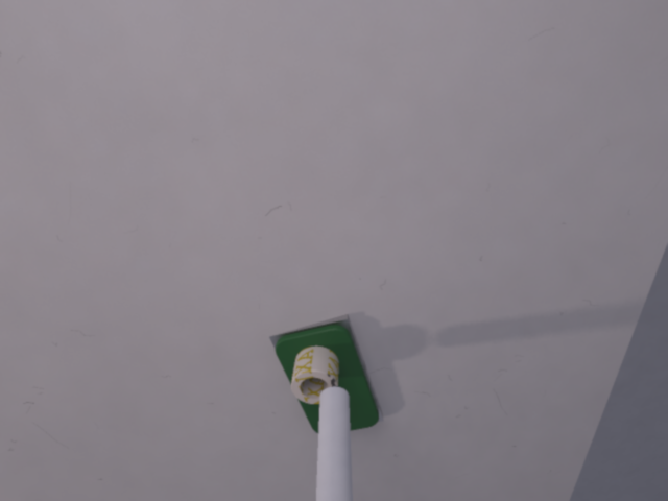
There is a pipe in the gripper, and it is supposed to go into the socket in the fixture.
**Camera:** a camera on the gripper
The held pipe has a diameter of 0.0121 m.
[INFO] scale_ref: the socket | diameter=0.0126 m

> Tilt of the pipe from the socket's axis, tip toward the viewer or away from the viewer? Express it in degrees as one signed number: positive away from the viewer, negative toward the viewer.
-3
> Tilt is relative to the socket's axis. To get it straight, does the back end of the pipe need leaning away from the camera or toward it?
Toward the camera
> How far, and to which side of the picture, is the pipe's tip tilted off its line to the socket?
2° to the left
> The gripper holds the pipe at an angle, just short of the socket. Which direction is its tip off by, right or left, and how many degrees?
Left, 2 degrees
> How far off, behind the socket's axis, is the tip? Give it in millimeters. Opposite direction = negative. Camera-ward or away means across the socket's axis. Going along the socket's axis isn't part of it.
-1.3
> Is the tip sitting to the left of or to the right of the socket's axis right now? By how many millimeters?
right, 8.8 mm
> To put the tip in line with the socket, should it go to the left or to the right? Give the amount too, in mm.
left, 8.8 mm
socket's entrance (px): (314, 388)
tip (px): (334, 396)
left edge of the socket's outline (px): (299, 387)
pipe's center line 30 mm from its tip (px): (334, 466)
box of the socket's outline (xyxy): [299, 377, 328, 398]
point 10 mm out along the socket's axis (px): (312, 406)
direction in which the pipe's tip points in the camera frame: [-0.01, -0.52, 0.85]
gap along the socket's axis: 5.0 mm
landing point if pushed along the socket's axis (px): (334, 387)
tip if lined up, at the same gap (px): (313, 397)
